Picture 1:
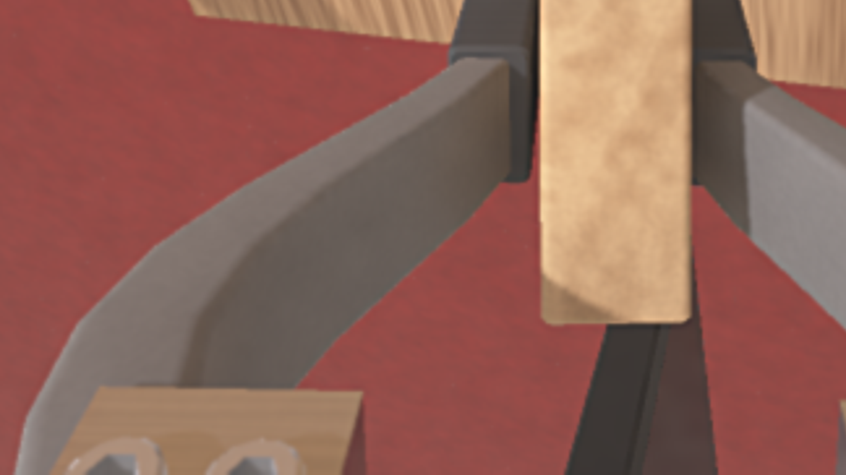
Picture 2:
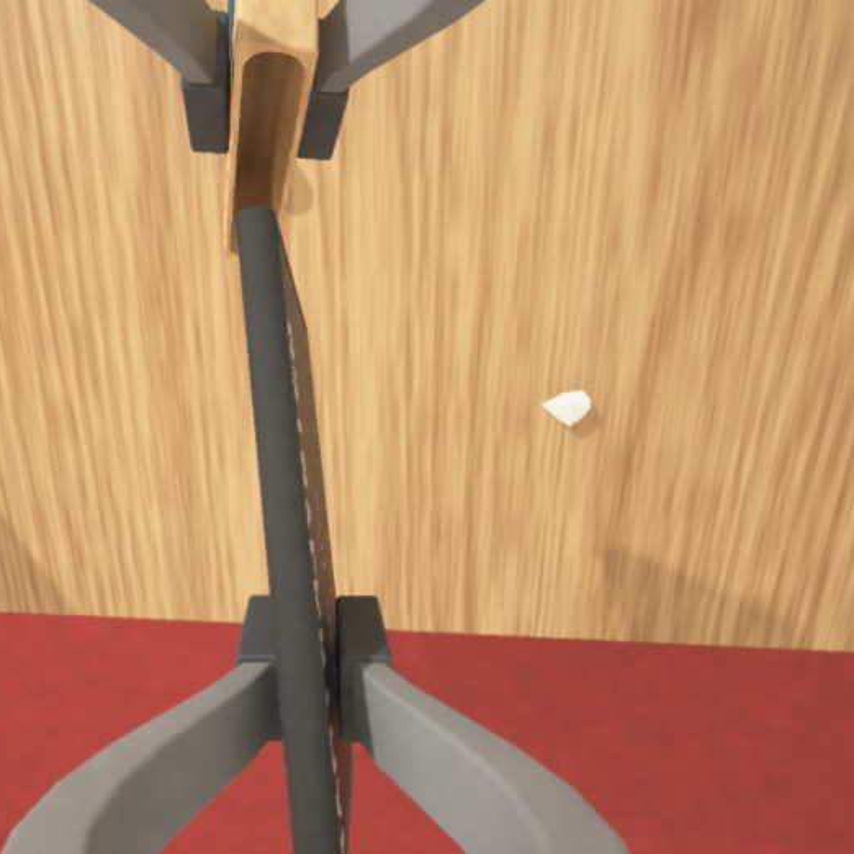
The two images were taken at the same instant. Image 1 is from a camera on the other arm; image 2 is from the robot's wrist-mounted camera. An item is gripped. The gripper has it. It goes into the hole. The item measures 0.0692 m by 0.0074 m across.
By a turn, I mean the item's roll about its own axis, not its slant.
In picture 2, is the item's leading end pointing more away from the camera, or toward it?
Away

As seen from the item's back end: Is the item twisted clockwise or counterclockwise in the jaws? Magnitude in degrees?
Counterclockwise, 5°

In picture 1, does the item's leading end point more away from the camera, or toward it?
Toward
